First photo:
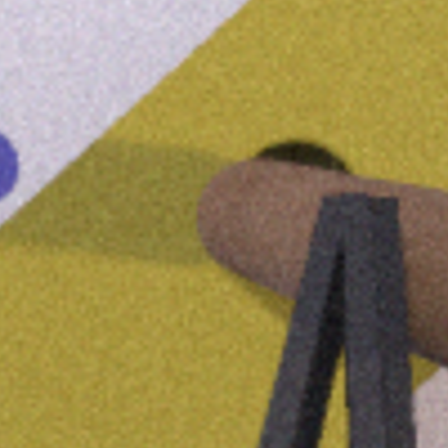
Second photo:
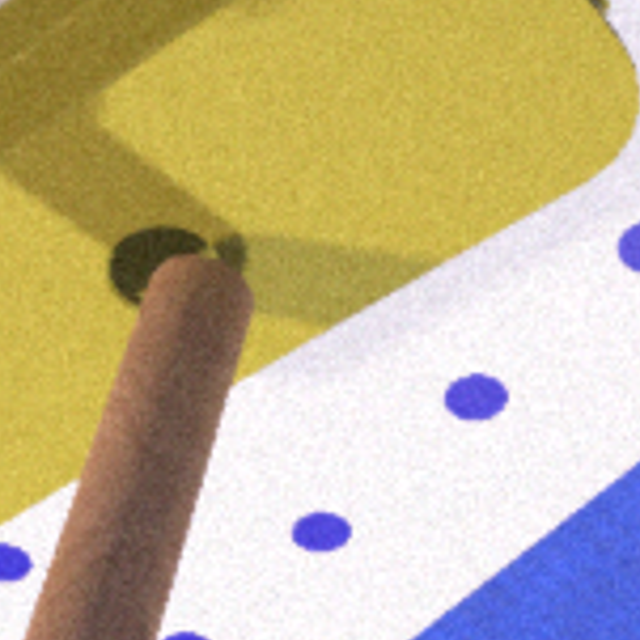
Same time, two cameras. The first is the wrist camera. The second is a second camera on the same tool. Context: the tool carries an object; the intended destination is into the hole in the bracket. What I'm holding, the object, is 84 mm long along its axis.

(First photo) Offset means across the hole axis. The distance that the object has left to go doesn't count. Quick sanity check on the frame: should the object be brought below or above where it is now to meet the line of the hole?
Above

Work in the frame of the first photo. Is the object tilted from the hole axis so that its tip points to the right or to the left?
left

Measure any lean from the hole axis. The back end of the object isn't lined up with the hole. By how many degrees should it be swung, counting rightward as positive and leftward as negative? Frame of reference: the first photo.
-11°
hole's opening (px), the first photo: (295, 202)
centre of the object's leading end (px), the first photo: (256, 217)
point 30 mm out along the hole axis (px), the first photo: (313, 230)
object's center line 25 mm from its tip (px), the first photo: (323, 238)
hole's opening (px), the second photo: (165, 272)
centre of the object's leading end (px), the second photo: (201, 297)
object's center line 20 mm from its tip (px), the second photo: (160, 423)
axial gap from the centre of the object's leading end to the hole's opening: 5 mm
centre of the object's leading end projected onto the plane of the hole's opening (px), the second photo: (202, 267)
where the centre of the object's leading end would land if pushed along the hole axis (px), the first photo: (254, 213)

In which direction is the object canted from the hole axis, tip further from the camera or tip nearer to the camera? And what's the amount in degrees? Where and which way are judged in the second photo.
0 degrees
